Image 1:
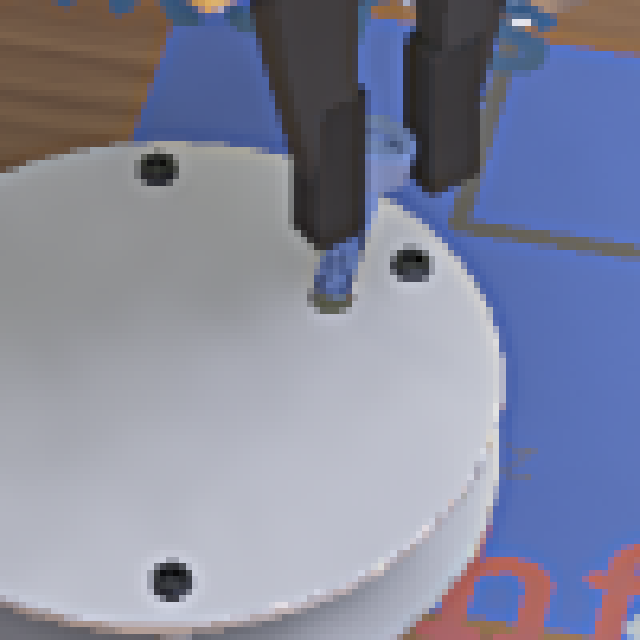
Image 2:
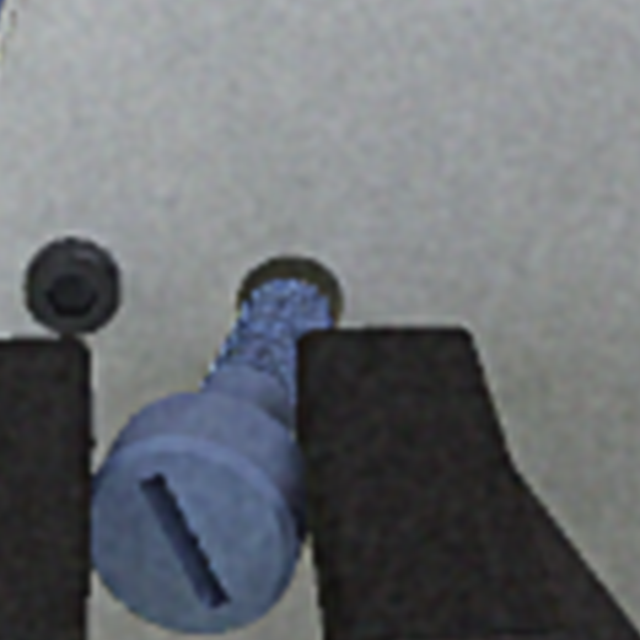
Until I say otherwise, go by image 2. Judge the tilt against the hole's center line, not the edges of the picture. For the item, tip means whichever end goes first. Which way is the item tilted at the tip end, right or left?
Right
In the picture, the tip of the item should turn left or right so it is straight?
left
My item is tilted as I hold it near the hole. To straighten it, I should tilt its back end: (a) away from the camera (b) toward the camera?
a
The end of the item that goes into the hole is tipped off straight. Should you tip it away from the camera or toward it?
toward
